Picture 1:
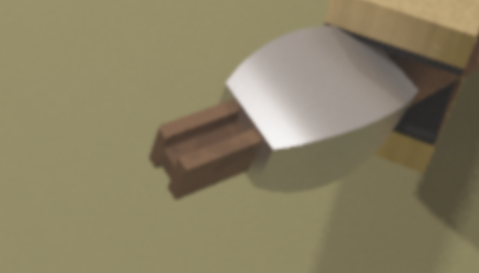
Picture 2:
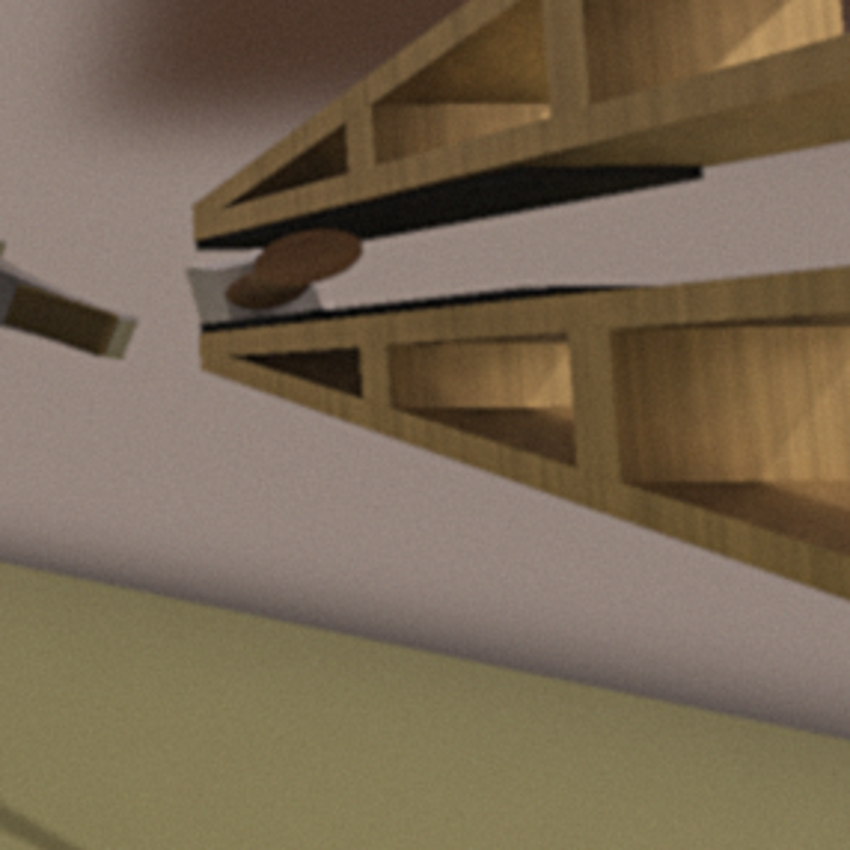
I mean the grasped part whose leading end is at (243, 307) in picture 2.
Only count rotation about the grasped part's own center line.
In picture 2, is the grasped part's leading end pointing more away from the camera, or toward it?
away
